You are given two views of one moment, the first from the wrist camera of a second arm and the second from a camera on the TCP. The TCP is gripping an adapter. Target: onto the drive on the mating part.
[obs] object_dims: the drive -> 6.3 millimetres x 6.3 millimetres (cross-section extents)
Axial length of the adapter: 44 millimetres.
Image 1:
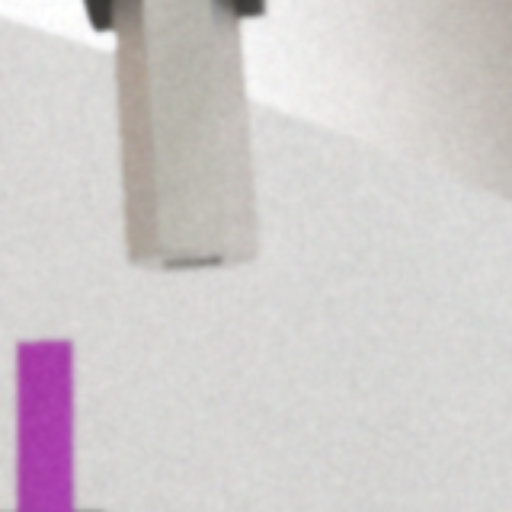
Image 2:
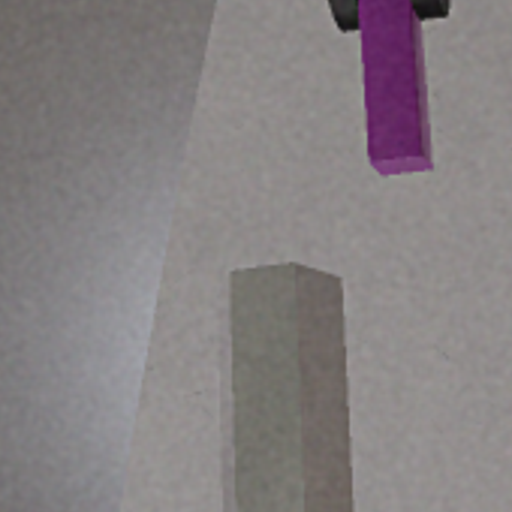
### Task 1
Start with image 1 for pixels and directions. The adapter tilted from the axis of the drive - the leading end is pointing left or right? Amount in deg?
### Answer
right, 2.2°

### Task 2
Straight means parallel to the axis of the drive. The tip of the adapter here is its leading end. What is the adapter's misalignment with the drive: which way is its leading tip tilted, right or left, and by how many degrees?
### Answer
Right, 2.2 degrees

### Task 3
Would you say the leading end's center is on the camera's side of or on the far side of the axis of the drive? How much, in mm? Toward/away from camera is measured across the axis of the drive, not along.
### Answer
far side, 5.2 mm

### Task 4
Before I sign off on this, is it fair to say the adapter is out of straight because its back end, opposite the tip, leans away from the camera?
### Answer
No

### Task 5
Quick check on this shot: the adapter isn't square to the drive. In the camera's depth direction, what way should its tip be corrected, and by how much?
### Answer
Toward the camera, 8.9°
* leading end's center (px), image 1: (193, 262)
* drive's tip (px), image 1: (45, 347)
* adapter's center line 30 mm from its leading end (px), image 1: (177, 24)
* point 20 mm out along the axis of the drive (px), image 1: (45, 181)
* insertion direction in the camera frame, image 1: [0.01, 0.98, -0.18]
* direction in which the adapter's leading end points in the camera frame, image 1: [0.05, 1.00, -0.02]
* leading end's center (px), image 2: (278, 284)
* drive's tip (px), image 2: (401, 166)
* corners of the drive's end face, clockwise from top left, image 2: (367, 162), (422, 155), (434, 169), (381, 176)
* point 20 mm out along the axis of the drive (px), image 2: (412, 336)
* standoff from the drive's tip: 11.4 mm
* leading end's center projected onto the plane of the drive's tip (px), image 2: (274, 193)
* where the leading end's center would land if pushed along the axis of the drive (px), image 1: (196, 355)

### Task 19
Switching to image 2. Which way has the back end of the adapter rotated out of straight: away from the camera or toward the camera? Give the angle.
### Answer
Toward the camera, 9.2°

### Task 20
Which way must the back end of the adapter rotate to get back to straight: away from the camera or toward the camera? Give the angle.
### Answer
Away from the camera, 9.2°
